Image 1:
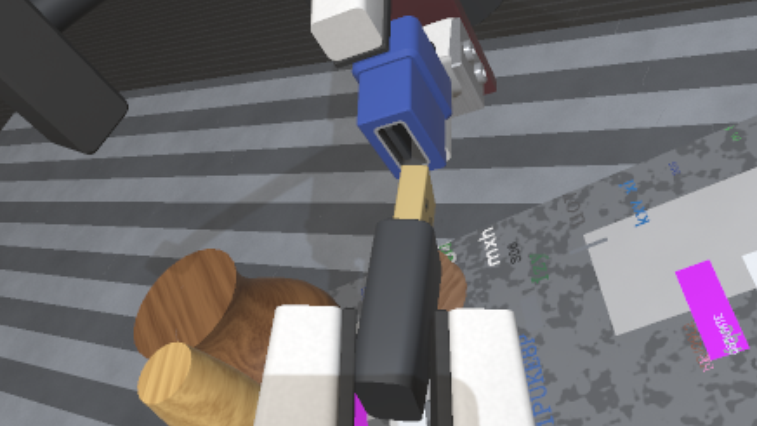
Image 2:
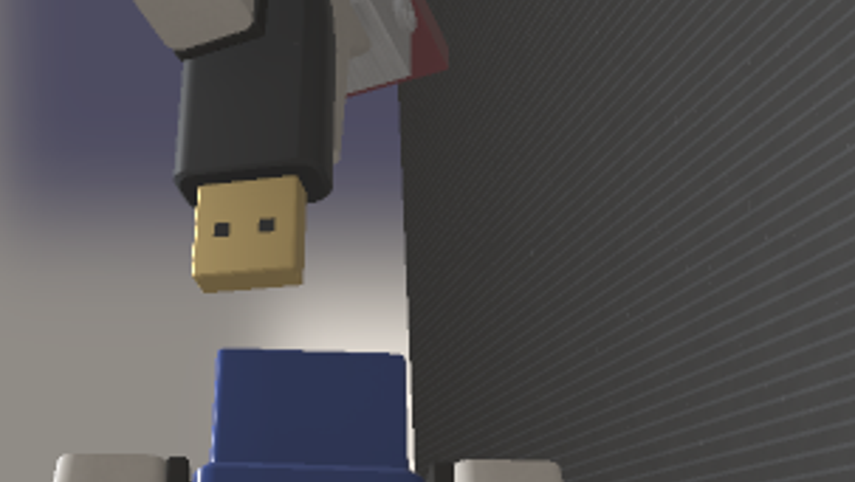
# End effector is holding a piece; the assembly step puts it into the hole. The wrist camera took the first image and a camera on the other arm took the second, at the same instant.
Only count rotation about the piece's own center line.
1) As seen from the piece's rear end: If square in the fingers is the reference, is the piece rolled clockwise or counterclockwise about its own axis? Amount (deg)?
Counterclockwise, 11°

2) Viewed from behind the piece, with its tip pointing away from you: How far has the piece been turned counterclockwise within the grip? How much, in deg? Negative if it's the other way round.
+11

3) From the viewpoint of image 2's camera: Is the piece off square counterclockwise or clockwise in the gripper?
Clockwise
